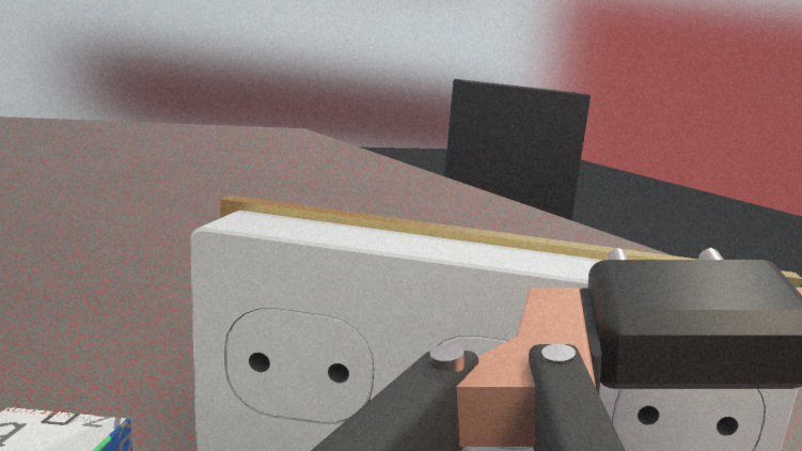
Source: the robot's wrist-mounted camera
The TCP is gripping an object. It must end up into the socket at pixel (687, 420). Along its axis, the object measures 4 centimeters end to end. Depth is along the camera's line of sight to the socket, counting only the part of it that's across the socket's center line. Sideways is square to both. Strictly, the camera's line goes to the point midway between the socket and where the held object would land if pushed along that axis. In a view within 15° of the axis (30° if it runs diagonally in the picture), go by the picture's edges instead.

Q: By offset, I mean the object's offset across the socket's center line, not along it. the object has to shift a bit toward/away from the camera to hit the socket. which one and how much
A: away, 43.0 mm

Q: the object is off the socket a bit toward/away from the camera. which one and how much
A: toward, 43.0 mm

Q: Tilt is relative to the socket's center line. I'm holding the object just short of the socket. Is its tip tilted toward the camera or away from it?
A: Toward the camera.

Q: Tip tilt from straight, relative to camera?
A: 6.9° toward the camera.

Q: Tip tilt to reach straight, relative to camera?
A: 6.9° away from the camera.

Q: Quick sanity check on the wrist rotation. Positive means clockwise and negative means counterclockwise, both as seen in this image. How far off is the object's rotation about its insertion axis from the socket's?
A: -7.4°

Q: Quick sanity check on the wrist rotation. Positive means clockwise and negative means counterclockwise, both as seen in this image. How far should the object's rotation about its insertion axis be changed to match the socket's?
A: 7.4°
